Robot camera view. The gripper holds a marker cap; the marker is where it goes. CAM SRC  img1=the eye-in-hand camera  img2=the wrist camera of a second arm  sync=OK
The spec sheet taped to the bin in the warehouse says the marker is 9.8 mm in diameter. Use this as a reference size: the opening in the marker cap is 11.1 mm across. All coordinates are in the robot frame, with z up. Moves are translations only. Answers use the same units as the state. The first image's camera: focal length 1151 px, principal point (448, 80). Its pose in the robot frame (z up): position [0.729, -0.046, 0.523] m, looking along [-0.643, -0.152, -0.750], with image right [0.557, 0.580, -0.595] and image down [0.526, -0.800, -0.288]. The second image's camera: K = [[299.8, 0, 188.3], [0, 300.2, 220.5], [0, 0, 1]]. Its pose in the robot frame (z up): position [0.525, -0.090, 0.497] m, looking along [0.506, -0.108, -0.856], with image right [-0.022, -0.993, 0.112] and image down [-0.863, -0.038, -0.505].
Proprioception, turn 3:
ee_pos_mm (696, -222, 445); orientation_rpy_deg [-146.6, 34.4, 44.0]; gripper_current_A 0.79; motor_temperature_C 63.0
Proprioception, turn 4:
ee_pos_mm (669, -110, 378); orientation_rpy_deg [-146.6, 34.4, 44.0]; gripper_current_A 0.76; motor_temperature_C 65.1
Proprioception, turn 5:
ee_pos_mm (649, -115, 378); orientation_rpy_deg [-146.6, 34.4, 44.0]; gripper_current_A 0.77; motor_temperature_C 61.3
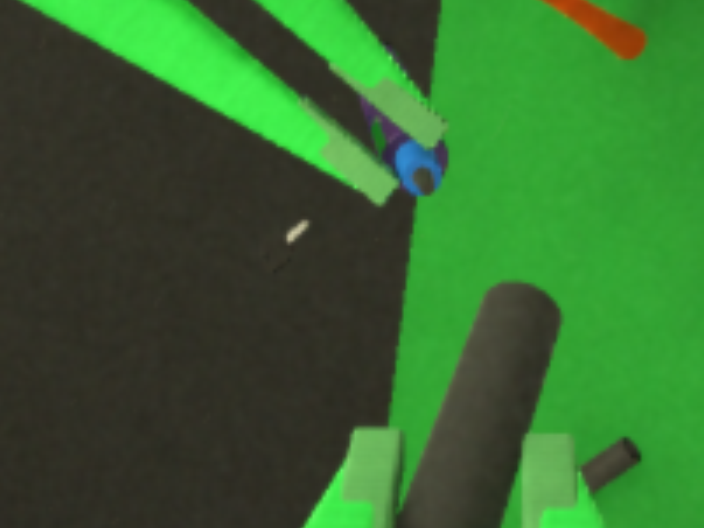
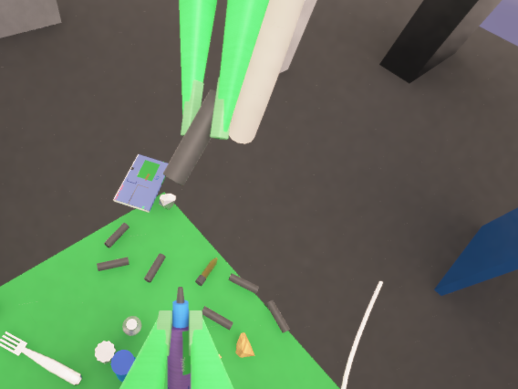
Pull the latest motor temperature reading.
61.3 C
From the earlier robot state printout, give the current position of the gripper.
(649, -115, 378)
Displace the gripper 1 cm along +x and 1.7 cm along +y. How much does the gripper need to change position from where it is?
(10, 17, 0)
